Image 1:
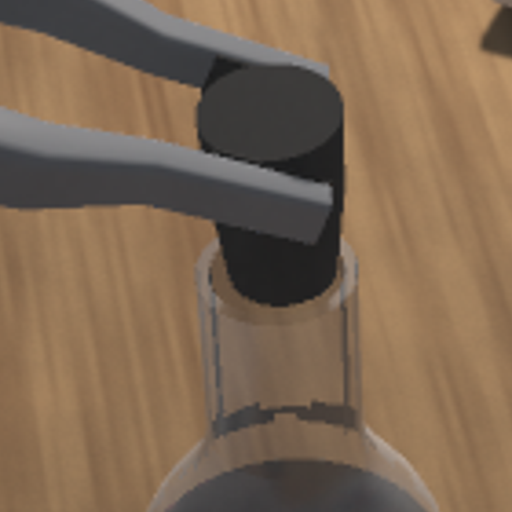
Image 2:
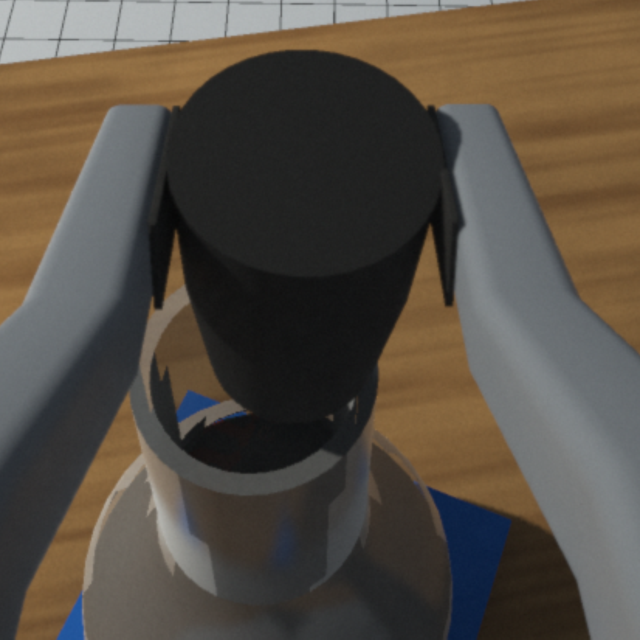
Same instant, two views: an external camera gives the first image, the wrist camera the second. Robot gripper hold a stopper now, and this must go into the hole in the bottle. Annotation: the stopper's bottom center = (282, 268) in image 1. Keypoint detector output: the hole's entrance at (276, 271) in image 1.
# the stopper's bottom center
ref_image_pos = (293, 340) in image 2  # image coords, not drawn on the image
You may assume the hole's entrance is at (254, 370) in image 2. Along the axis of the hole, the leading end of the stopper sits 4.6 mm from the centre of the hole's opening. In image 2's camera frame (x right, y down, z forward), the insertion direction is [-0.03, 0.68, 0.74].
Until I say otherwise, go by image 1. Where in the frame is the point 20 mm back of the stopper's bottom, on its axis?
(275, 182)
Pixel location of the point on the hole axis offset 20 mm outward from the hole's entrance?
(271, 183)
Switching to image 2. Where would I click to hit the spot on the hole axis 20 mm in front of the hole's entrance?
(248, 279)
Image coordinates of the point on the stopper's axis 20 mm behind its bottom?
(299, 247)
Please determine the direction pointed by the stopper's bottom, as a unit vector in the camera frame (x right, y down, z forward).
[-0.07, 0.66, 0.75]
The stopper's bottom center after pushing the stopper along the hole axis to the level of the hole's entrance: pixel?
(293, 360)
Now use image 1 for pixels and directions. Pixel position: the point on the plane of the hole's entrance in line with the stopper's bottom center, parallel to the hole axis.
(283, 287)
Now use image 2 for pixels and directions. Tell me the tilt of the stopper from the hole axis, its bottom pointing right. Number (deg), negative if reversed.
-2
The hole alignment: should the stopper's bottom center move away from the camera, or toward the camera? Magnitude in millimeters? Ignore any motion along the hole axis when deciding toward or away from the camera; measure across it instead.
1.0 mm toward
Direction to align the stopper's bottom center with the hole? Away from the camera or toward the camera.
Toward
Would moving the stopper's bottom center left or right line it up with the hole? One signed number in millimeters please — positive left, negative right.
4.6
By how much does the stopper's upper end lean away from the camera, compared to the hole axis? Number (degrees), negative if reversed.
-1
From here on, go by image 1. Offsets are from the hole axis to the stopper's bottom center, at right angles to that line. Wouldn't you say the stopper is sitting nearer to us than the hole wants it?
Yes
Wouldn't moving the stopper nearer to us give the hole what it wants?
No
